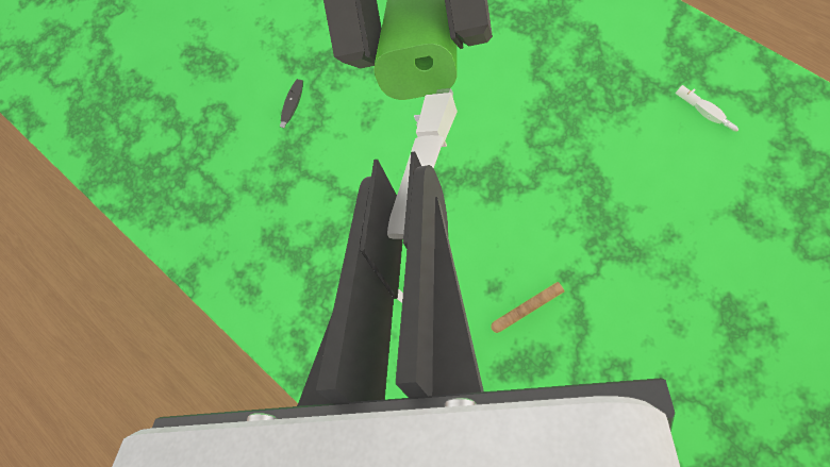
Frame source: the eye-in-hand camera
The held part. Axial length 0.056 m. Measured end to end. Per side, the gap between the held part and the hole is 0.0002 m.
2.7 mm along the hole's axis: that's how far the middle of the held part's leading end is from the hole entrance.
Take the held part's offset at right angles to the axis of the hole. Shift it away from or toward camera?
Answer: Toward

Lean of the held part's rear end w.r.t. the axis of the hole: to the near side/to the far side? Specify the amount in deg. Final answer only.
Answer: 2 deg to the far side

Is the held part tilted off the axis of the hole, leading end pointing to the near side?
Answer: Yes

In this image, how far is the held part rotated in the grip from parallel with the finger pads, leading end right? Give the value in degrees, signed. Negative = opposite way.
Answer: 11

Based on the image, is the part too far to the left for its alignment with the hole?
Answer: No

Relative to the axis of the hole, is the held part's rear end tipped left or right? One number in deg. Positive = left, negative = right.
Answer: 11

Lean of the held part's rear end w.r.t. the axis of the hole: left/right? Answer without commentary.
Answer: Left

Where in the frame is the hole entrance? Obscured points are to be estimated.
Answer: (423, 62)

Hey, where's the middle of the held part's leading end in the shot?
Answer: (445, 92)

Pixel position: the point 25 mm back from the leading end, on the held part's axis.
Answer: (426, 147)

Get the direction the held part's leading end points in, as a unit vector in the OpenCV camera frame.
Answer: [0.22, -0.76, 0.61]

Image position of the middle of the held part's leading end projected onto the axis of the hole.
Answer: (423, 67)

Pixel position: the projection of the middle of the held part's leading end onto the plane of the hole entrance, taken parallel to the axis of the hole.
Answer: (445, 87)
